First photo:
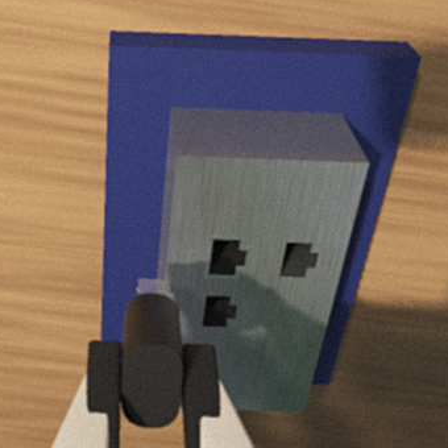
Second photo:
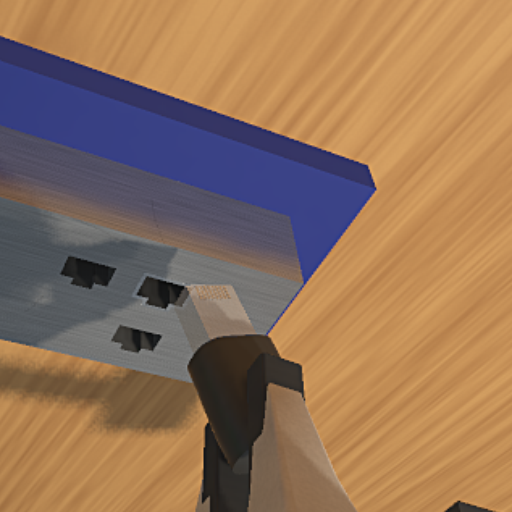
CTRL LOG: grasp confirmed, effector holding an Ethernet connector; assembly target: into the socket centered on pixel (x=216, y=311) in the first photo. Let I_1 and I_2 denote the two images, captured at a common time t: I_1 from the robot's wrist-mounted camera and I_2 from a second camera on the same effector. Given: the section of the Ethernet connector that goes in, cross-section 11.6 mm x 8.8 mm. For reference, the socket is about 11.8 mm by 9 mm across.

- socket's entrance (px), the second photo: (88, 271)
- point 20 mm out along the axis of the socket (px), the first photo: (224, 369)
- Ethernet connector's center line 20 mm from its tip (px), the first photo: (151, 342)
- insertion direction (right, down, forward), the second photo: [-0.06, -0.60, 0.79]
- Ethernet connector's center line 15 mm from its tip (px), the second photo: (229, 352)
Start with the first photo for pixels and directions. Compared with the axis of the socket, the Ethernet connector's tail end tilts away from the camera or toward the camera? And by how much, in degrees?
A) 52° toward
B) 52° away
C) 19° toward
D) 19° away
C
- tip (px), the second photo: (202, 294)
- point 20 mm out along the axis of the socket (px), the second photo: (80, 338)
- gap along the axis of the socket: 17.7 mm
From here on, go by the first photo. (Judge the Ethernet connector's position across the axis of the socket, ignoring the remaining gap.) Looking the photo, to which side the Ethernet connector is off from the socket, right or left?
Left
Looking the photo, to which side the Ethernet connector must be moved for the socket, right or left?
Right
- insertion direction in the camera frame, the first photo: [0.02, -0.50, 0.86]
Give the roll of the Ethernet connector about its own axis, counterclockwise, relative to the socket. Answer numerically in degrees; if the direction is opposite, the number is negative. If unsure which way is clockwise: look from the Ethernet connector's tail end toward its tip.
0
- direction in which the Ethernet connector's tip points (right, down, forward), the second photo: [-0.37, -0.64, 0.67]
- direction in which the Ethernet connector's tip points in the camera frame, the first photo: [0.04, -0.19, 0.98]
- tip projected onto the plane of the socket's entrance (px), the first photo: (149, 253)
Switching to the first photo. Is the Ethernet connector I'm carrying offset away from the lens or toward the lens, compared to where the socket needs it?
It's offset toward the lens.
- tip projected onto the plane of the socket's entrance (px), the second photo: (199, 237)
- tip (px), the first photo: (150, 301)
